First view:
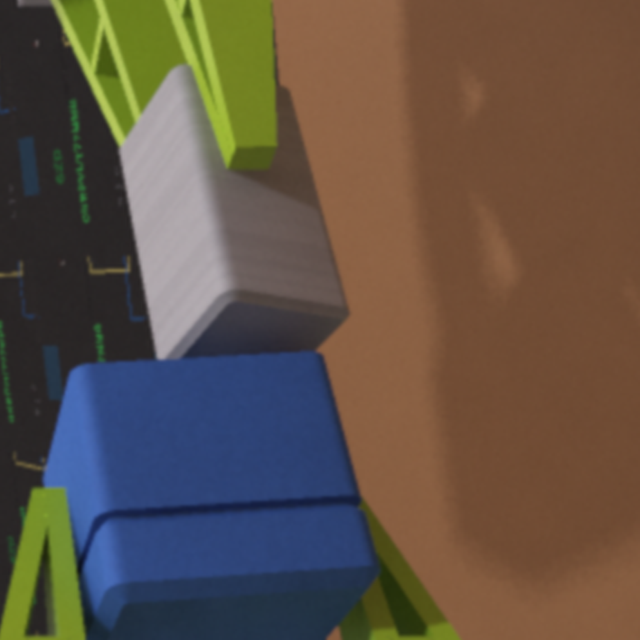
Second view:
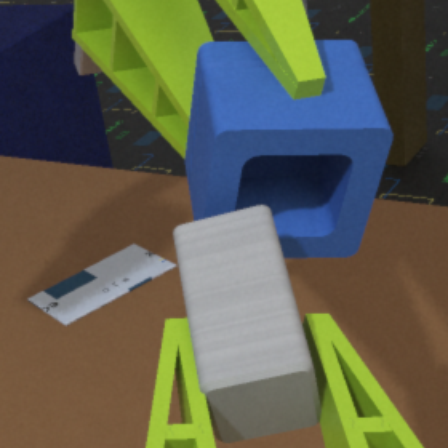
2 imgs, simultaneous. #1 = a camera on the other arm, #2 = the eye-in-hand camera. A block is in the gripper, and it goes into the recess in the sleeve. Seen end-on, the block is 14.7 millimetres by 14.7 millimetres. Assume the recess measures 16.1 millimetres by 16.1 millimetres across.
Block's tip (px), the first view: (254, 347)
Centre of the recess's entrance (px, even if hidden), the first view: (175, 423)
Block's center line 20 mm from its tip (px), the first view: (219, 193)
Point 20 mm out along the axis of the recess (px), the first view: (143, 266)
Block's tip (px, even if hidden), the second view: (227, 244)
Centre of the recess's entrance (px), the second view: (290, 197)
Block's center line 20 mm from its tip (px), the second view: (249, 345)
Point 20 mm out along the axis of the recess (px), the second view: (316, 294)
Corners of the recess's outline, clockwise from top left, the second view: (244, 155), (356, 154), (333, 236), (230, 238)
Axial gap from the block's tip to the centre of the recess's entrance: 3.0 mm
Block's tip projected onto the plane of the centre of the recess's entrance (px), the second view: (224, 231)
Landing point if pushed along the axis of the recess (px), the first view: (260, 373)
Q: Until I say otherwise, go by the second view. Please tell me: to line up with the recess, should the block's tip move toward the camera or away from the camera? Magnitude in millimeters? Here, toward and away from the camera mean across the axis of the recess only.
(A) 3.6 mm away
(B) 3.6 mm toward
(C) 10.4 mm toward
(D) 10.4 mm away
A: B
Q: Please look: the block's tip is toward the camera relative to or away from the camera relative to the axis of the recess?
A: Away
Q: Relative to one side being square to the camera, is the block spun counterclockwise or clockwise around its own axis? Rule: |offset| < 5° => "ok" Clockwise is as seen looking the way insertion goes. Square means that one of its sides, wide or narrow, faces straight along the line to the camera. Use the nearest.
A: ok
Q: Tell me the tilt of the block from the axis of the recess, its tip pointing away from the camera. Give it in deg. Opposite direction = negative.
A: -2
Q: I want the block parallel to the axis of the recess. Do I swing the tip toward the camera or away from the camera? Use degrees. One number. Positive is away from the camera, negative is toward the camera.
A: 2
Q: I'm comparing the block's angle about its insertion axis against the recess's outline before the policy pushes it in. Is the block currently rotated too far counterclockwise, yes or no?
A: Yes.
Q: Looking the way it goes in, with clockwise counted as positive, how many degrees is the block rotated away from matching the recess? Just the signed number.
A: -17
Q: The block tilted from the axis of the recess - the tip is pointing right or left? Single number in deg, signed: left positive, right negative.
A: 1
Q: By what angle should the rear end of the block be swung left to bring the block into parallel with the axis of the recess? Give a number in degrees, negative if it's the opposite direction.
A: 1
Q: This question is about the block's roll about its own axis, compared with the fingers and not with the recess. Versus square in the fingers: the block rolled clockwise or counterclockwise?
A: Counterclockwise
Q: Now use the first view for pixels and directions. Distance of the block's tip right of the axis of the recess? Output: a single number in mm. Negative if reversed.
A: 9.3
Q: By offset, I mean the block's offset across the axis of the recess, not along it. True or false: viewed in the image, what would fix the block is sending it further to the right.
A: False
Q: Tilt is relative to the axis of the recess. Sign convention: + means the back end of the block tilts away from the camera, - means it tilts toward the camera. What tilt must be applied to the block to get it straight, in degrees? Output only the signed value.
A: -2
